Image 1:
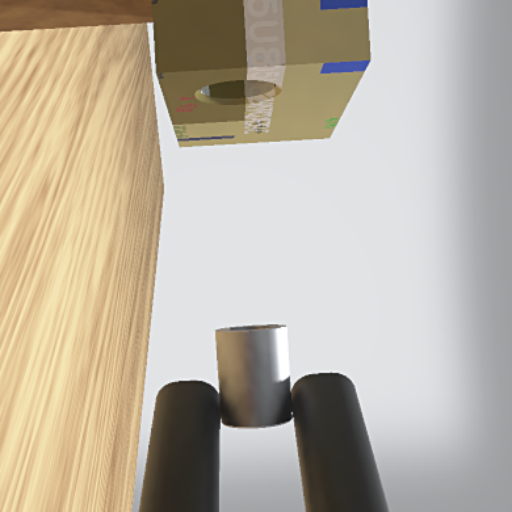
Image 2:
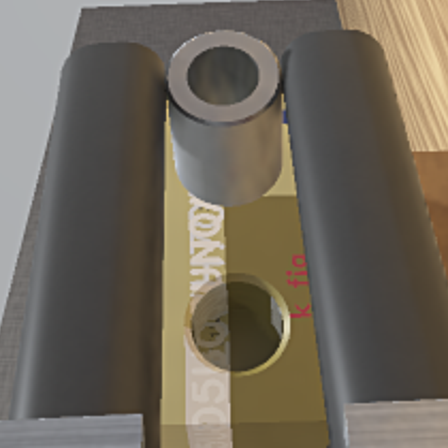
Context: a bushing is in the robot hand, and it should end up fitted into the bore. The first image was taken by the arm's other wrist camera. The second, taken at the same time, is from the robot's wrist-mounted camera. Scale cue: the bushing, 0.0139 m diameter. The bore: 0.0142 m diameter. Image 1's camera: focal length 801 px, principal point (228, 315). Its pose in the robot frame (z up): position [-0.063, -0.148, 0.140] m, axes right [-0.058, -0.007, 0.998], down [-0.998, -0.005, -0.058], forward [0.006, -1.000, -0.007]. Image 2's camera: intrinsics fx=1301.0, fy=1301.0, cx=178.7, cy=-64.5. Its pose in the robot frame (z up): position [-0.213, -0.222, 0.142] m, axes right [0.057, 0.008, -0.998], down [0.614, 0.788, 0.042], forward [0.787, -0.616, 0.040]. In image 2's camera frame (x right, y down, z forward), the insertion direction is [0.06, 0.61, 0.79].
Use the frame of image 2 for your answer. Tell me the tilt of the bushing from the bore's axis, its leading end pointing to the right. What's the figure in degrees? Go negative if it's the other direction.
0
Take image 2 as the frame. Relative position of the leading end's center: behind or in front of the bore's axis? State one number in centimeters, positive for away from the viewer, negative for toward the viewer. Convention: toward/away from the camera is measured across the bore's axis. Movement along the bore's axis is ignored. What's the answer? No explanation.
0.44
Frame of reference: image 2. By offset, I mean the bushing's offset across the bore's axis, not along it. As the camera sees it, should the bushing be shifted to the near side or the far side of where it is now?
the near side
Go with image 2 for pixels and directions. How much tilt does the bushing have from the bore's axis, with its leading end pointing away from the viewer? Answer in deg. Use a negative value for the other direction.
-4
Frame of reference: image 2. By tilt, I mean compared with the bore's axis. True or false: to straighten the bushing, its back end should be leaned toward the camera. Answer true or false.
true
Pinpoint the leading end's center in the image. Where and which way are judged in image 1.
(250, 328)
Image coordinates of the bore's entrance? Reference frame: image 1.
(238, 93)
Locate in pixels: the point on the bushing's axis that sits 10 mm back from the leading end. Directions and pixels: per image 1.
(254, 379)
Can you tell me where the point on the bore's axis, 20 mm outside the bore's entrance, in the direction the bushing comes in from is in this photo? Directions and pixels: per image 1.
(244, 200)
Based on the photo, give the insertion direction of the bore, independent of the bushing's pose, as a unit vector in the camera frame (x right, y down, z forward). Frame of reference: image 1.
[-0.06, -1.00, 0.01]
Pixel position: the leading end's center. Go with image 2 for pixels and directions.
(228, 158)
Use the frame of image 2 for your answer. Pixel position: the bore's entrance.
(237, 323)
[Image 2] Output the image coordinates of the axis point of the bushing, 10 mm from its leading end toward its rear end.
(225, 114)
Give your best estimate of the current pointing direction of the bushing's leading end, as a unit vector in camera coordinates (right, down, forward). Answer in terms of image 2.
[0.06, 0.67, 0.74]
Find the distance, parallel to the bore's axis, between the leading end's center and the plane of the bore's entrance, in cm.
4.39 cm
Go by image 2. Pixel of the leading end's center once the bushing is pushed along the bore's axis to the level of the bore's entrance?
(236, 295)
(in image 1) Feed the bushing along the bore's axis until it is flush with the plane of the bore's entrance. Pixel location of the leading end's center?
(237, 99)
